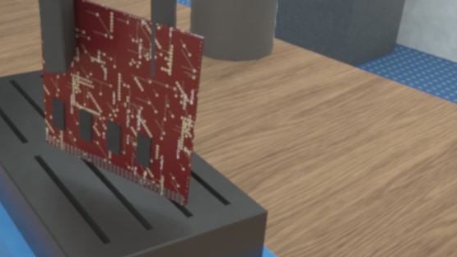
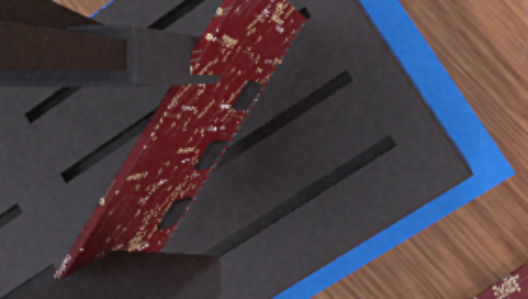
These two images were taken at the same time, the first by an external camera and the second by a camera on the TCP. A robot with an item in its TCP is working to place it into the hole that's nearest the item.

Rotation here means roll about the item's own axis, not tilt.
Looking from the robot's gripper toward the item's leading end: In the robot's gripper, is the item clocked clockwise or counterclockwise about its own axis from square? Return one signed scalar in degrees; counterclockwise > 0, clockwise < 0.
-32
